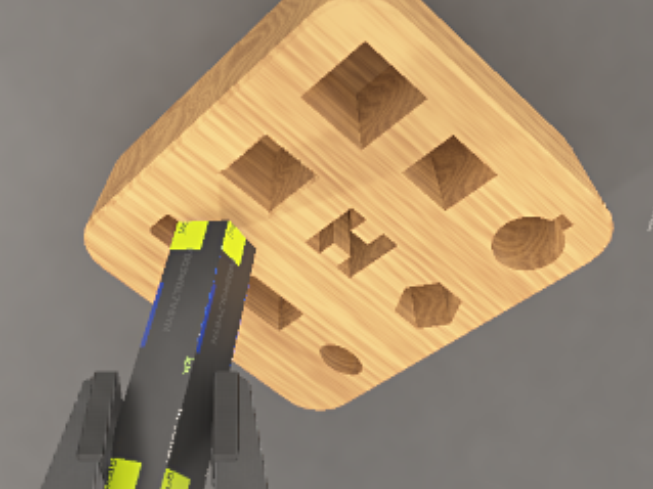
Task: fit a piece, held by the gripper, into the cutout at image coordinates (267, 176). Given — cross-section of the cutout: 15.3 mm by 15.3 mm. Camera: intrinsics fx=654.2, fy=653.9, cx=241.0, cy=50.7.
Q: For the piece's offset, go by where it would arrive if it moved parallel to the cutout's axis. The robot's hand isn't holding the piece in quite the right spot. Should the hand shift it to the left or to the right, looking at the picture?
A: It should shift it to the right.
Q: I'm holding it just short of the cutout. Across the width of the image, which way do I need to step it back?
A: To the right.
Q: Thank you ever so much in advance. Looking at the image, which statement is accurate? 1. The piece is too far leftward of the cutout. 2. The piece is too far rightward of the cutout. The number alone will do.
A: 1
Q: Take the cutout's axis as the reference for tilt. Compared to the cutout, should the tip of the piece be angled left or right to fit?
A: Left.
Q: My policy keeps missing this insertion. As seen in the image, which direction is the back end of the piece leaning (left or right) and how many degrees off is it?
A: Left, 4 degrees
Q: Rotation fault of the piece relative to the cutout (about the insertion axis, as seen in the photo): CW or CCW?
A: CW
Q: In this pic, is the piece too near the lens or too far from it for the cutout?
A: Too far
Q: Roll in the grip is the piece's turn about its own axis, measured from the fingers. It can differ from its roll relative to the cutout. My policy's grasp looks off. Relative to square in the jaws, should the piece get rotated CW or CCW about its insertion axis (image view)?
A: CW
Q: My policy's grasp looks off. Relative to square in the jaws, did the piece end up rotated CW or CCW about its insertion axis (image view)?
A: CCW
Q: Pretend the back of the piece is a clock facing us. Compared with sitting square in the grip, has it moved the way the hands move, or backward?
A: It has moved backward, 28°.
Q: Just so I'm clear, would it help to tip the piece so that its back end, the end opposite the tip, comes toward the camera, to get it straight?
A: Yes
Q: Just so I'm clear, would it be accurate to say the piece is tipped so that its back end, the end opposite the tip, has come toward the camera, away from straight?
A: No
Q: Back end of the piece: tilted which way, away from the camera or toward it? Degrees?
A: Away from the camera, 24°
